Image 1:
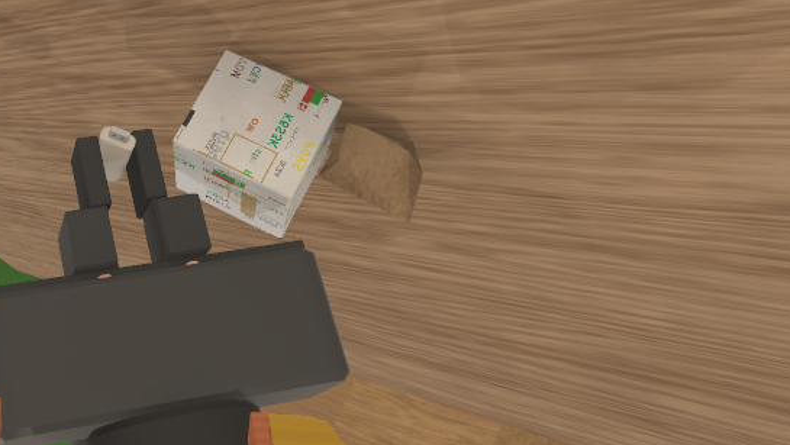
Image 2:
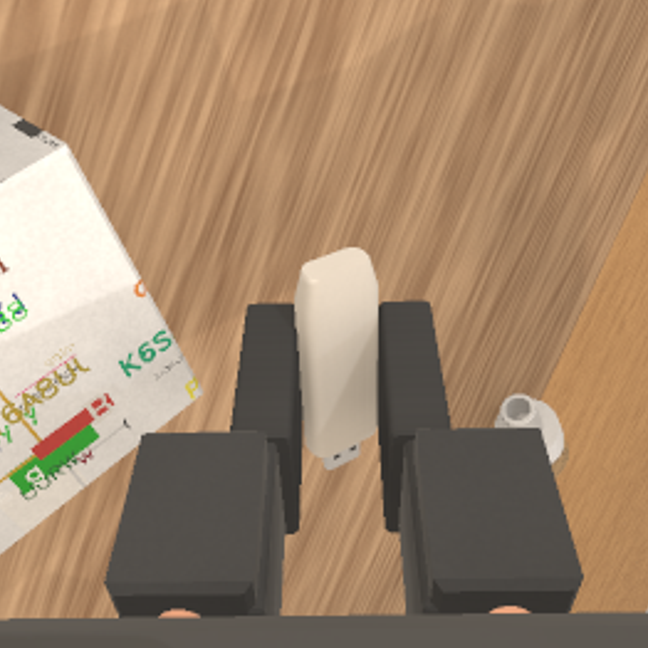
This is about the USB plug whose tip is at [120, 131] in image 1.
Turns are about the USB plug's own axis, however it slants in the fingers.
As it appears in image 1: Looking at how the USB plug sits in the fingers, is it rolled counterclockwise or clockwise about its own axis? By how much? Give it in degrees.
31° clockwise
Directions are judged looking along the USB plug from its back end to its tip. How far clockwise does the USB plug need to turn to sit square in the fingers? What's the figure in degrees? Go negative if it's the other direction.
31
